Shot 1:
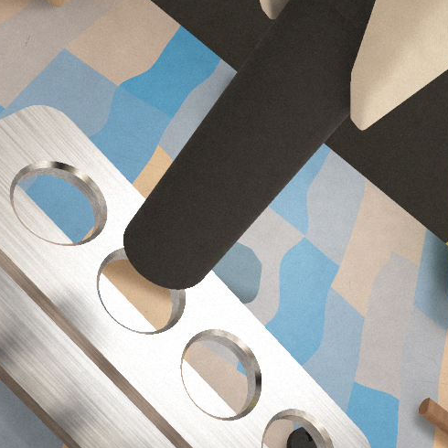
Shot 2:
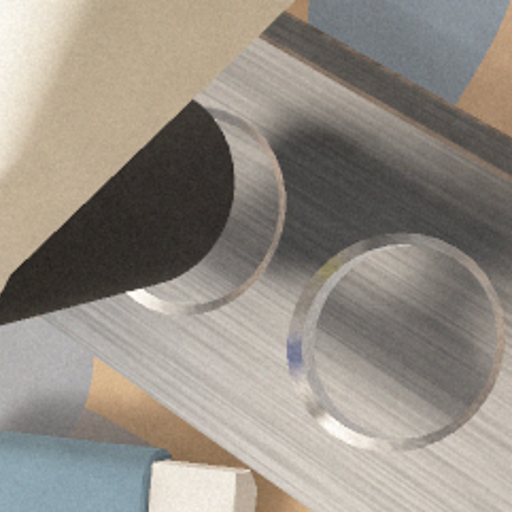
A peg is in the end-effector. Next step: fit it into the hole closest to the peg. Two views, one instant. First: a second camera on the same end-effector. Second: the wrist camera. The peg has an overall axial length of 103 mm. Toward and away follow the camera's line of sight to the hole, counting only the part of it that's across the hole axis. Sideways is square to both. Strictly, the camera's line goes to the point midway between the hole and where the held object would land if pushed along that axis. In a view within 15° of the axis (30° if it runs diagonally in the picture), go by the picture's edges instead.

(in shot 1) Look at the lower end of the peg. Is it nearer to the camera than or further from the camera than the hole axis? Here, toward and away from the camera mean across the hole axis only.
Nearer
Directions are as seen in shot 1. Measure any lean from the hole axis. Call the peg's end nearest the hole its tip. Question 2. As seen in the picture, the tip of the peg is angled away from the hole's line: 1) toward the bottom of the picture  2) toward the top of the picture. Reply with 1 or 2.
1
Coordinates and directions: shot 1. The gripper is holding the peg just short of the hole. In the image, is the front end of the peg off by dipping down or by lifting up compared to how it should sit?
down
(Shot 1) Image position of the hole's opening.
[143, 289]
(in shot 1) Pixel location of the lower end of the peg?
[167, 249]
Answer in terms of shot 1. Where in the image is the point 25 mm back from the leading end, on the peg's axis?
[213, 192]
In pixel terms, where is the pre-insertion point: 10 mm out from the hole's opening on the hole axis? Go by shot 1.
[160, 273]
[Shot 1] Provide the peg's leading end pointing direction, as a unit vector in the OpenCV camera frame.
[-0.58, 0.60, 0.55]
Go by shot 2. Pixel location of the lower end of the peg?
[139, 187]
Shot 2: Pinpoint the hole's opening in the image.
[187, 212]
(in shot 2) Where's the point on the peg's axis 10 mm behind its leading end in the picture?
[104, 192]
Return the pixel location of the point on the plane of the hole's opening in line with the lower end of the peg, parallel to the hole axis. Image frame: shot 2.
[225, 193]
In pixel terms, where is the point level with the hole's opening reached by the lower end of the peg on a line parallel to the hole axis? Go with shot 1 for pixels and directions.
[124, 289]
